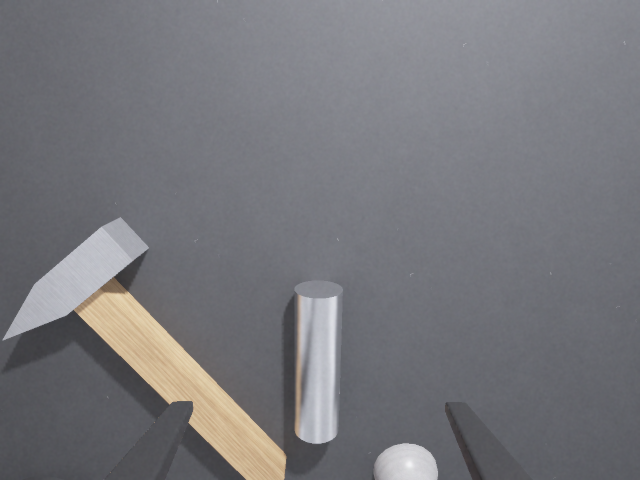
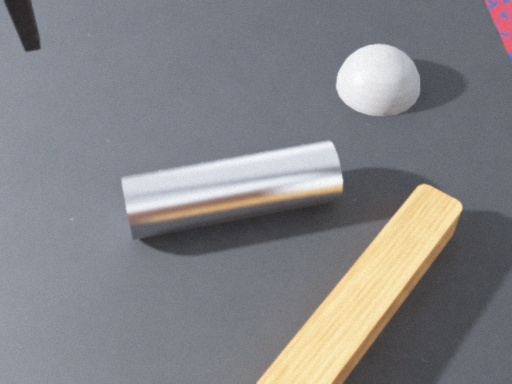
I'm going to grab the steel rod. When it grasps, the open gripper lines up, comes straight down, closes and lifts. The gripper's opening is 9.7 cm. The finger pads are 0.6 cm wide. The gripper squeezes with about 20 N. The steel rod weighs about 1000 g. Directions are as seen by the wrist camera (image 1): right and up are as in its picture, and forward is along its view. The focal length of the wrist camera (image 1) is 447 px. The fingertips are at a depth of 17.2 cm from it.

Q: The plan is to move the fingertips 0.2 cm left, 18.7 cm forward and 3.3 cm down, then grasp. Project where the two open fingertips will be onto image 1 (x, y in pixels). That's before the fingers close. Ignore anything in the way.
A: (256, 360) and (377, 361)

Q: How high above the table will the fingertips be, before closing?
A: 1.3 cm

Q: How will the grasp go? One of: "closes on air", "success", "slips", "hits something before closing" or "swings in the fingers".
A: success

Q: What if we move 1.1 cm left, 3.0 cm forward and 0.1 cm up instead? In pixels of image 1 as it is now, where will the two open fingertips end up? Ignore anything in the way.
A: (188, 378) and (402, 379)
